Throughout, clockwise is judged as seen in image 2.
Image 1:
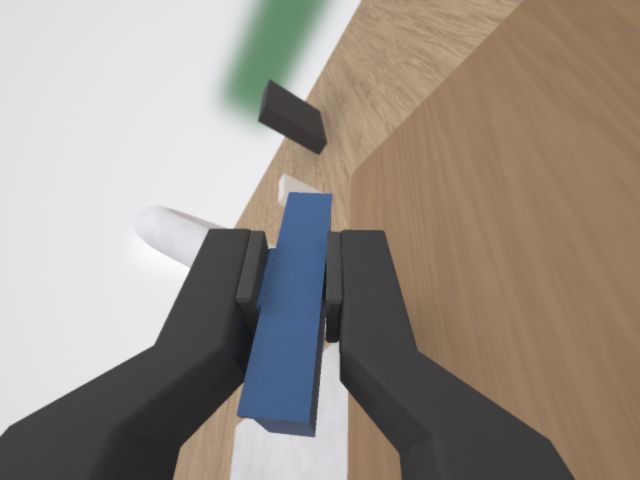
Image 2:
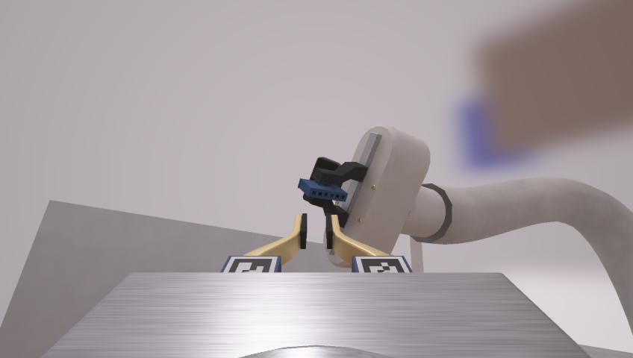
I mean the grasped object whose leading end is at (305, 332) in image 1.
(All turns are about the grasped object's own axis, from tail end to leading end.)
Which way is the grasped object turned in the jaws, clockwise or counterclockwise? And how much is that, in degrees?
Counterclockwise, 4.1°
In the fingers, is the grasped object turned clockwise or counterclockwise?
Counterclockwise
